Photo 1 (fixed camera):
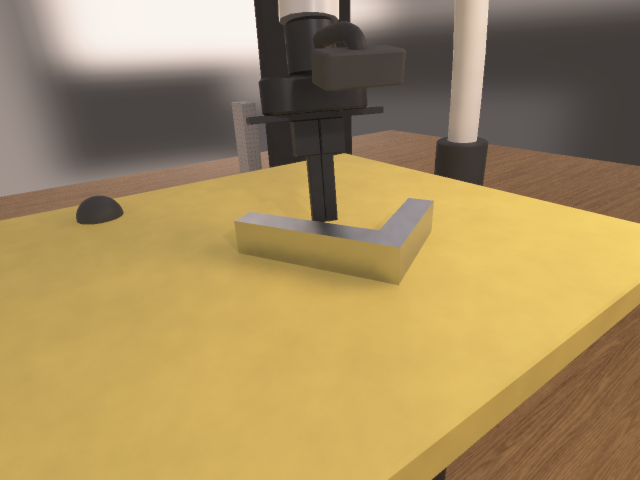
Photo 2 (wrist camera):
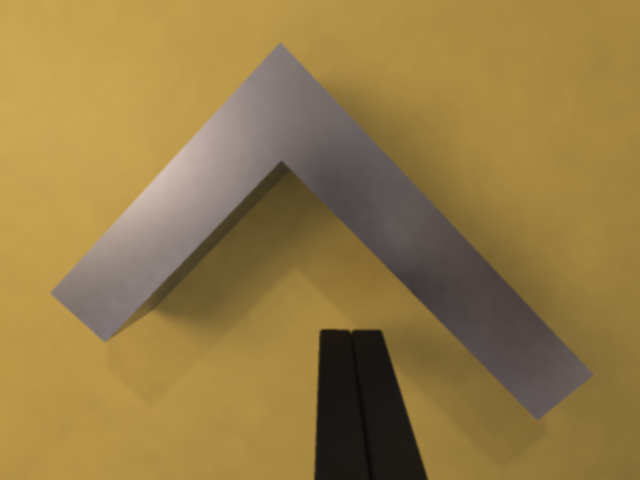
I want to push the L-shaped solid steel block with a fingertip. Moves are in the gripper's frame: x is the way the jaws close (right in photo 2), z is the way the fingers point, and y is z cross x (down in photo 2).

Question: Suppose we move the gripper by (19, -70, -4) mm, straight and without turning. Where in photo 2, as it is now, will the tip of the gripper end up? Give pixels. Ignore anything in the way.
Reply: (415, 152)

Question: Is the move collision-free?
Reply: No

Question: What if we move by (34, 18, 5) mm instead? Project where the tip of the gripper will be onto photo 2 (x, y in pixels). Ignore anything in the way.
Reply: (431, 373)

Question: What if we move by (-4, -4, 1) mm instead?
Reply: (339, 329)

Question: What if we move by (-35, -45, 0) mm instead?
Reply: (255, 226)
